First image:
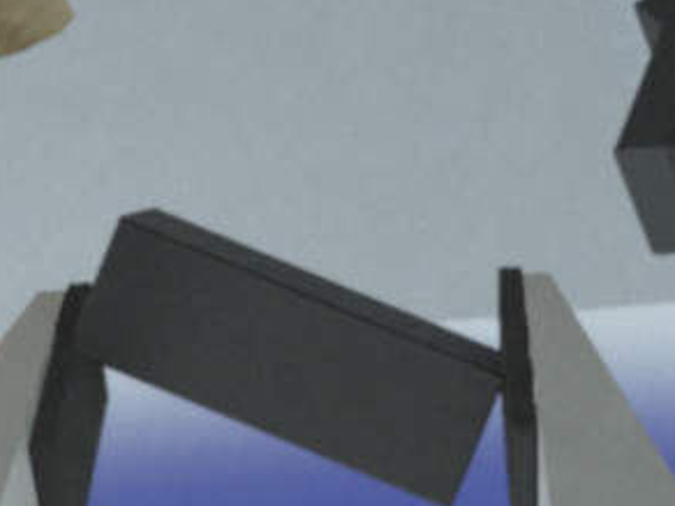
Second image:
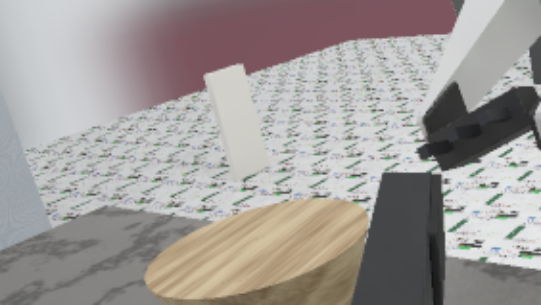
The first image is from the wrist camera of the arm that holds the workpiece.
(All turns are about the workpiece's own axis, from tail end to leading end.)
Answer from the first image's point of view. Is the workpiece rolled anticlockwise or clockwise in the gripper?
clockwise
